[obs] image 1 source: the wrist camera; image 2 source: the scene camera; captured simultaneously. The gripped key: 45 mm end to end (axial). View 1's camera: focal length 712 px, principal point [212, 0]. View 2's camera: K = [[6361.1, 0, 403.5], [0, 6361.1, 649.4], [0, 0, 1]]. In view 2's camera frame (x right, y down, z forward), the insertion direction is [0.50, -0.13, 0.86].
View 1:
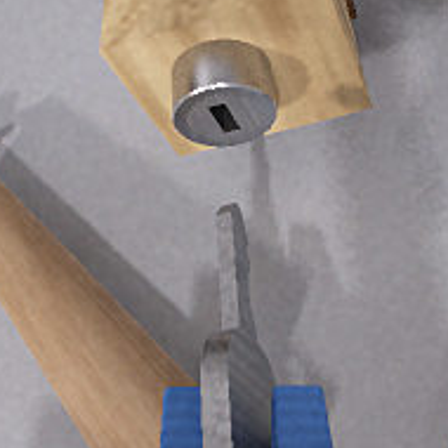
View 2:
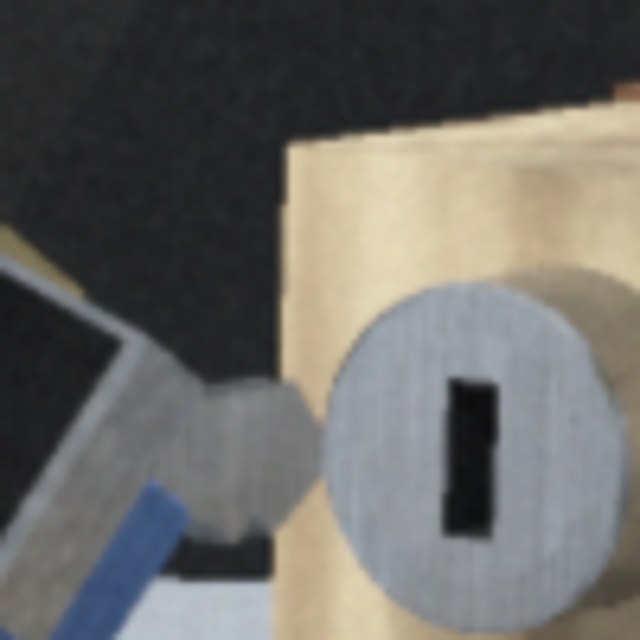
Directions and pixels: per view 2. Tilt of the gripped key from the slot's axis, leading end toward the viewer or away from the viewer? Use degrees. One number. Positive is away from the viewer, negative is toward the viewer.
0

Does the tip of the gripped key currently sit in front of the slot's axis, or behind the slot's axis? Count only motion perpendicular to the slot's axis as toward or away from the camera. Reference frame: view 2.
In front

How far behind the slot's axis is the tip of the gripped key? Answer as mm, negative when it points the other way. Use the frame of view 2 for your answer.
-1.6

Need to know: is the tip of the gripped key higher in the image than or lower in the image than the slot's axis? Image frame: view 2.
Higher

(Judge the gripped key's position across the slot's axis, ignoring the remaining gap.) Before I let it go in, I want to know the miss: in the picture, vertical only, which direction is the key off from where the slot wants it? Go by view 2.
Up
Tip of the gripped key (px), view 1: [230, 207]
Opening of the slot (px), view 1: [224, 118]
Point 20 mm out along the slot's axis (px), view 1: [231, 217]
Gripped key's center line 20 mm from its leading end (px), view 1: [240, 334]
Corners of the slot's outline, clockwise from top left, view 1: [207, 107], [224, 102], [240, 128], [224, 132]
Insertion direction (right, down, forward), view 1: [-0.05, -0.70, 0.71]
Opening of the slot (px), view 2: [471, 459]
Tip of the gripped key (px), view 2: [301, 451]
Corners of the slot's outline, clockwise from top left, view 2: [448, 377], [500, 383], [494, 542], [441, 535]
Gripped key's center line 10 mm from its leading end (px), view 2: [201, 472]
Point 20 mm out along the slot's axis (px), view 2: [284, 501]
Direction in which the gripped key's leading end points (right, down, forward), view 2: [0.50, -0.14, 0.86]
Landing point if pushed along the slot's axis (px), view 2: [486, 412]
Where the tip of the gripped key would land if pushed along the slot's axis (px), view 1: [223, 109]

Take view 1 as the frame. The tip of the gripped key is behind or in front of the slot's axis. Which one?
In front

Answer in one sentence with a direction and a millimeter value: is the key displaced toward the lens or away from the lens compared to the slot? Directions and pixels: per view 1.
It is displaced 2.9 mm toward the lens.
